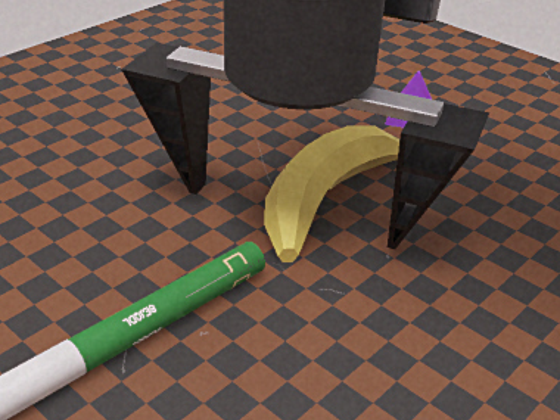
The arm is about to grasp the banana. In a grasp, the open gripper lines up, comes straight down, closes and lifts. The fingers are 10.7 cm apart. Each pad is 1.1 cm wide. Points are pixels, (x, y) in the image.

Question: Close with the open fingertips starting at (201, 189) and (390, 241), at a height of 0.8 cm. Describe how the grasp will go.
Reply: It's held firmly, and lifts cleanly.
